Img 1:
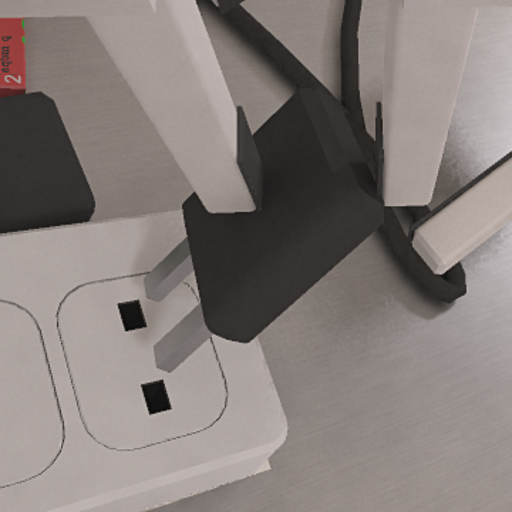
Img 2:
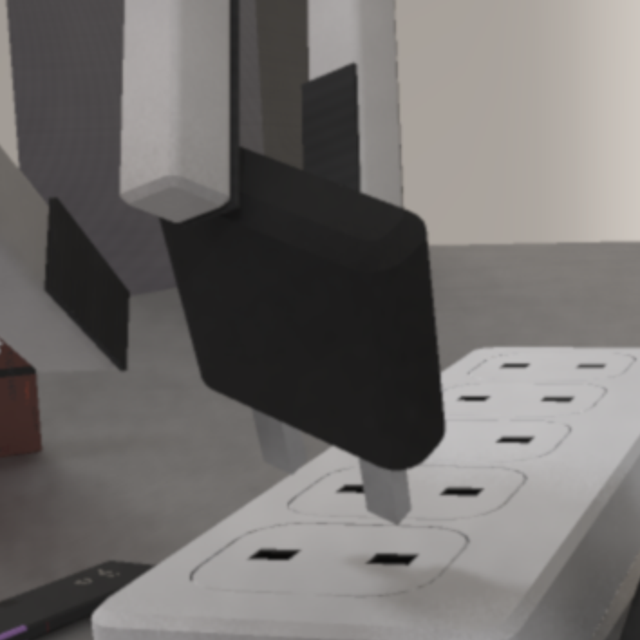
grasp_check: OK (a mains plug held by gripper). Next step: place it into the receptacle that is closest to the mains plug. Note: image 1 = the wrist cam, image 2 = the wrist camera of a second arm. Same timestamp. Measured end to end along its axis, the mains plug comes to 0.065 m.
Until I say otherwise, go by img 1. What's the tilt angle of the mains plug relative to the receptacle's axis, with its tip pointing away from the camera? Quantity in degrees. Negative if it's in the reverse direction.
-29

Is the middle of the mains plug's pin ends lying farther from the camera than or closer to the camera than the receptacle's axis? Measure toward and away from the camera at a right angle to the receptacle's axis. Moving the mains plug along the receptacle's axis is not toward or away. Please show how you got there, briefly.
Img 1: tip at [155, 325], receptacle at [144, 355]
Img 2: tip at [336, 486], receptacle at [332, 556]
Let g be the gap along the axis, d the offset away from img 1's camera, and s the offset to the right in img 1
s ≈ -0.8 mm
In img 1 it looks 7.3 mm out along the axis: 0.43 g + 0.9 d = 7.3
In img 2 it looks 11.7 mm out along the axis: 0.95 g - 0.29 d - 0.14 s = 11.7
Solving: g = 12.8 mm, d = 2.0 mm
Answer: Farther

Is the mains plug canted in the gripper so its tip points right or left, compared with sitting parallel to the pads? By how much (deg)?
47° left

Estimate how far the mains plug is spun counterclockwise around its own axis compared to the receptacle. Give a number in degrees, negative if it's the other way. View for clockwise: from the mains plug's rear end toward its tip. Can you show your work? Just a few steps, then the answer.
Across its tip, its midline runs from [148, 322] to [161, 327]
Matched to the receptacle, that would run from [148, 324] to [161, 325]
So it's rolled about 17° clockwise
Answer: -17

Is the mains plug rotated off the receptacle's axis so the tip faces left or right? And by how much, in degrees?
18° left

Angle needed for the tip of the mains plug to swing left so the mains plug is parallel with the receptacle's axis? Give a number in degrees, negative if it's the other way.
-18
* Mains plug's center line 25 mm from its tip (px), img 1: [225, 258]
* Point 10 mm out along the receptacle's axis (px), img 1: [152, 338]
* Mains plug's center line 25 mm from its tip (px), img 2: [318, 385]
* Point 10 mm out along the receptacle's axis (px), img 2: [328, 501]
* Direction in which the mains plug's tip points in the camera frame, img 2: [0.00, 0.71, 0.70]
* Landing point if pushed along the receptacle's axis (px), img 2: [342, 558]
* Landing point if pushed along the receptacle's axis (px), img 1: [144, 347]

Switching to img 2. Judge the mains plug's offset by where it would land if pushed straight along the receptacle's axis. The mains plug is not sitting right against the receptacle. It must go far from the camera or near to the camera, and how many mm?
Far from the camera, by 1.4 mm.

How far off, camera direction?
1.4 mm too close to the camera.
